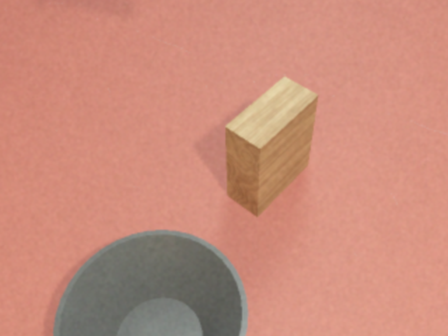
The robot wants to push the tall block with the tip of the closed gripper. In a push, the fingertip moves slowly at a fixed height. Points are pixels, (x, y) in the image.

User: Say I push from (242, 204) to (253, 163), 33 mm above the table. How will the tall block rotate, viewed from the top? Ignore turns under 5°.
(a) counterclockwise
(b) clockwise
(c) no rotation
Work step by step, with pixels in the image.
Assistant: In the image, it goes mostly up.
The center of mass is at (270, 147). Projected to the push's height, it's at (270, 154).
The push's line passes left of the center of mass.
Pushing up, left of the center of mass, turns it clockwise.
Answer: b
